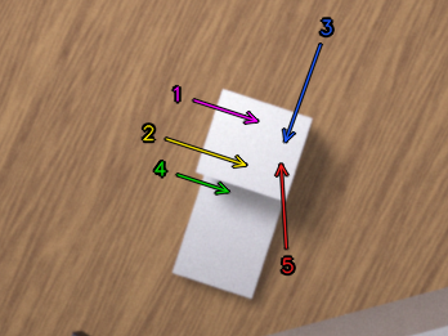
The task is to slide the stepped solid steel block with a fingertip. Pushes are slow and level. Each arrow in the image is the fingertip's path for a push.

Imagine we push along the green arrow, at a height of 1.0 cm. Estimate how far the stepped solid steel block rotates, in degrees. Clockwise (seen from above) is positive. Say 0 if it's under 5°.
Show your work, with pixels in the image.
The push goes from (177, 174) to (227, 191).
In the image, it goes mostly right.
The center of mass is at (249, 168).
The push's line passes below the center of mass.
Pushing right, below the center of mass, turns it counterclockwise.
Answer: -15
